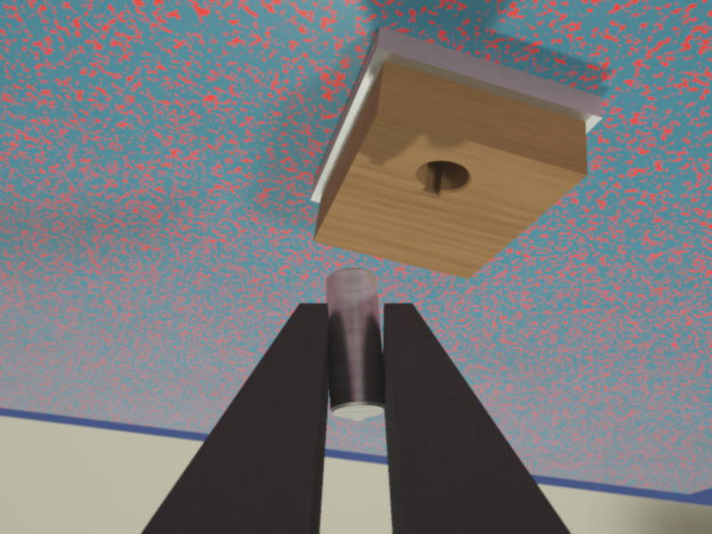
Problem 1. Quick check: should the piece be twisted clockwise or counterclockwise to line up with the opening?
clockwise
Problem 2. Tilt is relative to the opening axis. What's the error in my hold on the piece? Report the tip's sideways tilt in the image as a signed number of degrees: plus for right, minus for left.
-10°
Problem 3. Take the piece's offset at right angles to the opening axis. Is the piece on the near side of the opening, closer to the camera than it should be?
No
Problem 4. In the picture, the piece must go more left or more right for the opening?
More right
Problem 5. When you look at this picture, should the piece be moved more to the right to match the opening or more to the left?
right
